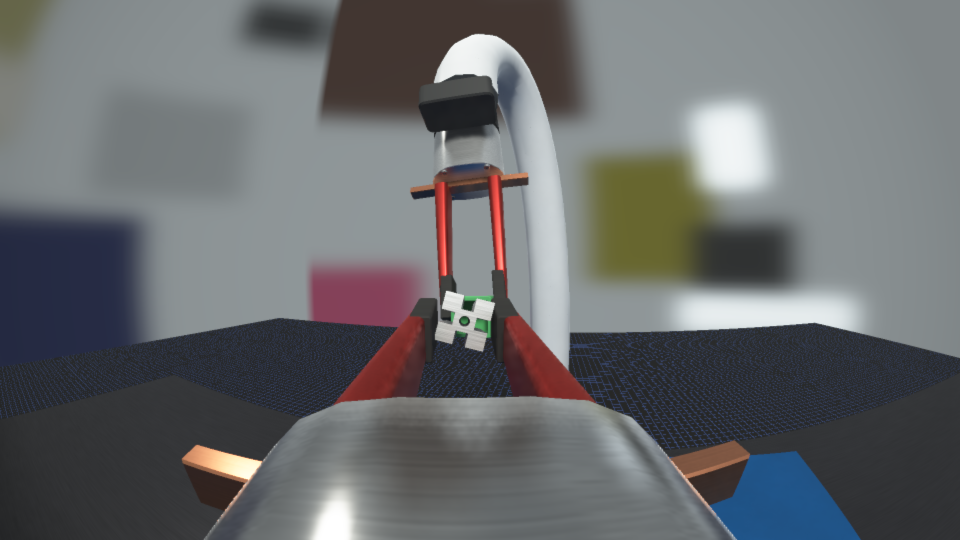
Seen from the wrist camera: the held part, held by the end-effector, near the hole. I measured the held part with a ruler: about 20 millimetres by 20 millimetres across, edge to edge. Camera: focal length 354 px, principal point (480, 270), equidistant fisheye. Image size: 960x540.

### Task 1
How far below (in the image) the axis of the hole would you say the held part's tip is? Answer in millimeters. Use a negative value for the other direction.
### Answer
-0.3

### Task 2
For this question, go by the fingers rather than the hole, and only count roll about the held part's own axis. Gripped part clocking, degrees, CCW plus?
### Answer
-14°

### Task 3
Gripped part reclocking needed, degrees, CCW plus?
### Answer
+14°

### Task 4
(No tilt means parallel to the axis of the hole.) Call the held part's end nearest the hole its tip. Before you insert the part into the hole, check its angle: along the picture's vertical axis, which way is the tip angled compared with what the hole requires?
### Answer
Down

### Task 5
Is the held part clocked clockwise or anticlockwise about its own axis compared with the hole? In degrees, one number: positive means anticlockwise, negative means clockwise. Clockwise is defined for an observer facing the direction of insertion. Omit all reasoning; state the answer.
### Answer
-14

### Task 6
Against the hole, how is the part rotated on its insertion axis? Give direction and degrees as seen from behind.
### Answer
Clockwise 14°

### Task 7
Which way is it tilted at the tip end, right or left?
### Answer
left

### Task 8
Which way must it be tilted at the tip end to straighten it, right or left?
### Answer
right

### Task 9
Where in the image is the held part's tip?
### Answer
(464, 320)

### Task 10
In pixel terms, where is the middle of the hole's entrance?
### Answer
(471, 317)

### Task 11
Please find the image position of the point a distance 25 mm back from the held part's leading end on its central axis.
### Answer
(464, 320)

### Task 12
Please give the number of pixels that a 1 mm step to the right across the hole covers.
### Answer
1.6

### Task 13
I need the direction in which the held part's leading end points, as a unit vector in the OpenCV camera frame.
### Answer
[-0.04, 0.13, 0.99]

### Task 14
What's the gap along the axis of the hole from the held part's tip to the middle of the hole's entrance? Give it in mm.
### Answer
Unclear when looking along the axis: about 8 to 31 mm. A look from the side would settle it.

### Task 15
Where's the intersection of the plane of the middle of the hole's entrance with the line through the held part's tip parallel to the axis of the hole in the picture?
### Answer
(471, 316)
